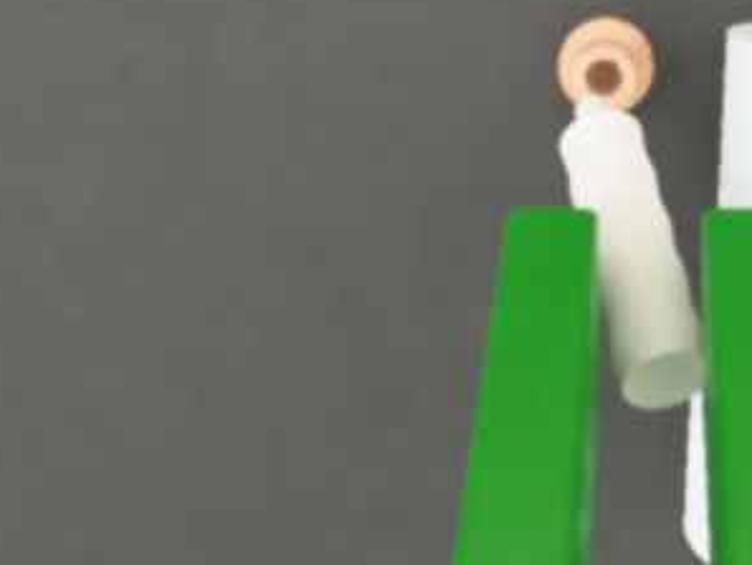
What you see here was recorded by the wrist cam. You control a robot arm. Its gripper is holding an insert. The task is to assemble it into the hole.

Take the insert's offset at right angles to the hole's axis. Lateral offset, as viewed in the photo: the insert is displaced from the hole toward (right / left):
Left
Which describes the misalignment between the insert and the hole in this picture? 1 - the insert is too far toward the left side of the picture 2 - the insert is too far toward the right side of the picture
1
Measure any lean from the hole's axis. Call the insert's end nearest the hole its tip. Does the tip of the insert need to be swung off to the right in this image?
Yes.
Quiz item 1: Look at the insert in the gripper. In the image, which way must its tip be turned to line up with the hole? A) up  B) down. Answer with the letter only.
B
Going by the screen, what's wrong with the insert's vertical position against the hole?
It's low
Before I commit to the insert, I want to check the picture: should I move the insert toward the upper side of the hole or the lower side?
Move it toward the upper side in the picture.
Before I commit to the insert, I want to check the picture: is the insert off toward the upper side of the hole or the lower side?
It's off toward the lower side in the picture.
